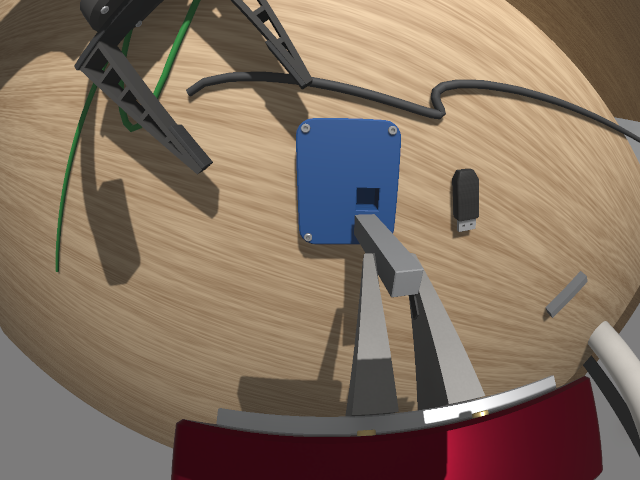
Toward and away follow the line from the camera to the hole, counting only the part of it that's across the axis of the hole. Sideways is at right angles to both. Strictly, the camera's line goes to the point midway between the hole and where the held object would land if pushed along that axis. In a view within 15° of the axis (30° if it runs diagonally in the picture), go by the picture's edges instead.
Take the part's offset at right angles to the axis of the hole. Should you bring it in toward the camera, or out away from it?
In toward the camera
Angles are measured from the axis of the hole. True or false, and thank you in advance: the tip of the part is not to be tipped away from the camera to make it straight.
False
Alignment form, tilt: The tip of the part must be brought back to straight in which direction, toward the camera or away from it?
The tip must be brought back 4° away from the camera.
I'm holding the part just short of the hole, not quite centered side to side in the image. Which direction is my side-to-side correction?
Rightward.
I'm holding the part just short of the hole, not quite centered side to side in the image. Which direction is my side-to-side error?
Leftward.
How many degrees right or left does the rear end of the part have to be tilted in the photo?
7° left.
